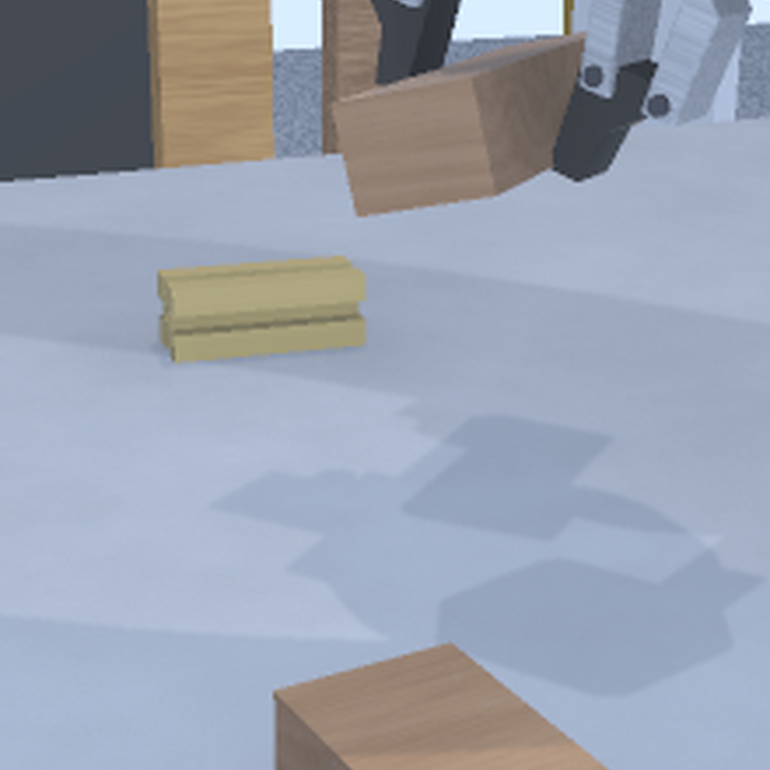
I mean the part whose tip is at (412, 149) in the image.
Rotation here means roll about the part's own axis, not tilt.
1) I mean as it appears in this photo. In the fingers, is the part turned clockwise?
No
